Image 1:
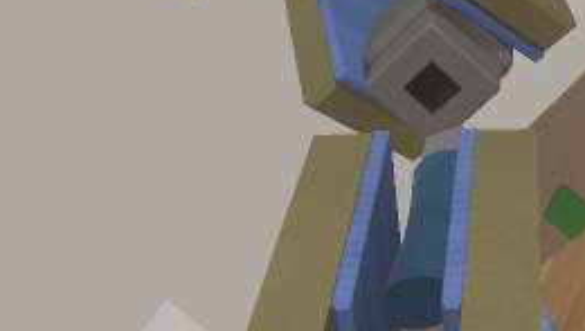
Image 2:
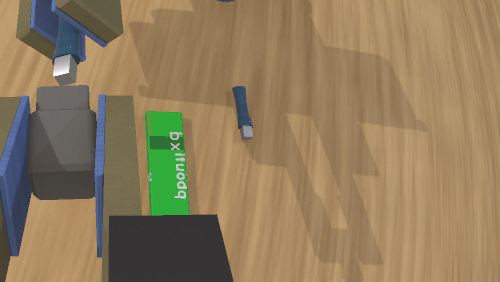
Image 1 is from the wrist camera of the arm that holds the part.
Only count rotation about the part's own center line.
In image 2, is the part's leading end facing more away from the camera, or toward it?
toward
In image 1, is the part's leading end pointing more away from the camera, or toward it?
away
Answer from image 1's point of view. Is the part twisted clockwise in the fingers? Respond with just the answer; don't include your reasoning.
no
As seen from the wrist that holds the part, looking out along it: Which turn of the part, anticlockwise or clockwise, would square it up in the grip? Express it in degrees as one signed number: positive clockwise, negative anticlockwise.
21.7
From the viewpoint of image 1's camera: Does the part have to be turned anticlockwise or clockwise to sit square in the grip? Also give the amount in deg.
21.7° clockwise
